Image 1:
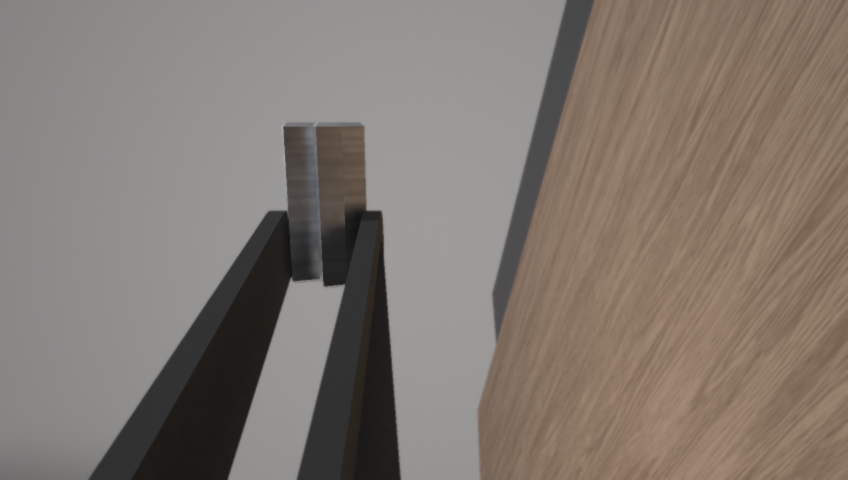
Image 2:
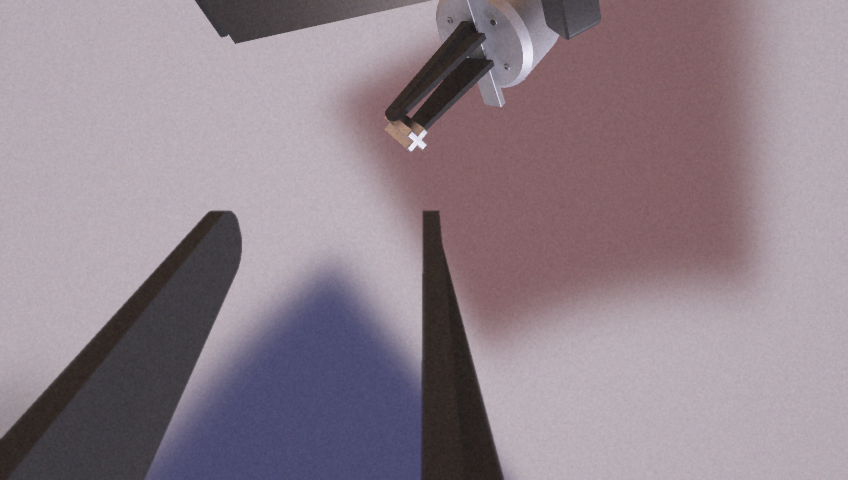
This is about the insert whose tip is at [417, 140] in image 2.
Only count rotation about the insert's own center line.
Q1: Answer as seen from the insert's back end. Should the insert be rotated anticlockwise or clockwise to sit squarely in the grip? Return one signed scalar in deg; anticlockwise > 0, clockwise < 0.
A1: 18
